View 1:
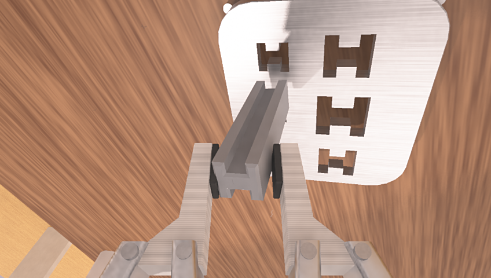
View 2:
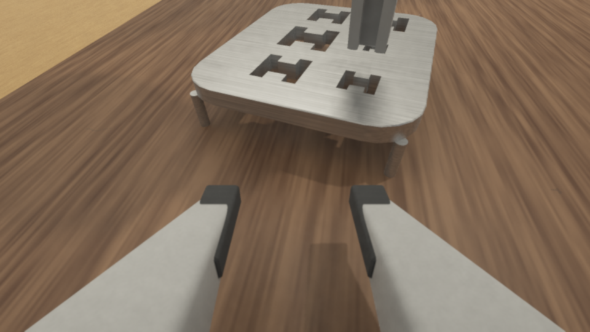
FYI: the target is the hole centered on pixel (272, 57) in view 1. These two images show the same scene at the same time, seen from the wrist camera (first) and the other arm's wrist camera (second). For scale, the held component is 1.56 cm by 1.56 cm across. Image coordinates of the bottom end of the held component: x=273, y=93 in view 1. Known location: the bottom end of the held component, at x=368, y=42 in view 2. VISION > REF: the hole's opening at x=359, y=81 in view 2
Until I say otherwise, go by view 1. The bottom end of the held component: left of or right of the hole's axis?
right
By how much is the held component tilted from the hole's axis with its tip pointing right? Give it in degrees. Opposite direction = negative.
3
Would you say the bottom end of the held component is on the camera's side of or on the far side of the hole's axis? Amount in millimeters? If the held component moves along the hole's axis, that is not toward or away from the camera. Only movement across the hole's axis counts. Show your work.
View 1: tip at x=273, y=93, hole at x=272, y=57
View 2: tip at x=368, y=42, hole at x=359, y=81
Let g be the gap along the axis, d the offset away from view 1's camera, and s the offset to the right in view 1
s ≈ 5.5 mm
In view 1 it looks 17.1 mm out along the axis: 0.48 g + 0.88 d - 0.03 s = 17.1
In view 2 it looks 16.5 mm out along the axis: 0.87 g + 0.43 d + 0.22 s = 16.5
Solving: g = 10.8 mm, d = 13.7 mm
Answer: 13.7 mm to the far side
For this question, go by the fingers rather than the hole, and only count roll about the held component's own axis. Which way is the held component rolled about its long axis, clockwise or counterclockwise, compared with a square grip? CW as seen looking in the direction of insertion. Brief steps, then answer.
Across its tip, its midline runs from x=260, y=94 to x=286, y=93
Square in the fingers, that would run from x=260, y=92 to x=286, y=95
So it's rolled about 8° counterclockwise
Answer: counterclockwise
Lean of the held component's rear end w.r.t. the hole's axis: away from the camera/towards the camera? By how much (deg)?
8° towards
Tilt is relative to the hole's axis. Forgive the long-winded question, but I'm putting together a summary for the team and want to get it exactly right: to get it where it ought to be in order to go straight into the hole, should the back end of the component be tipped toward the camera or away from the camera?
Away
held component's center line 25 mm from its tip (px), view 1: x=263, y=117
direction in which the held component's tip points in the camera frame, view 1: [0.24, -0.53, 0.81]
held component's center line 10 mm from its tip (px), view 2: x=372, y=19
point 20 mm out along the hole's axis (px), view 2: x=367, y=33
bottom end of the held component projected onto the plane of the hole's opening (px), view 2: x=364, y=65
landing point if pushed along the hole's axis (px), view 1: x=276, y=82
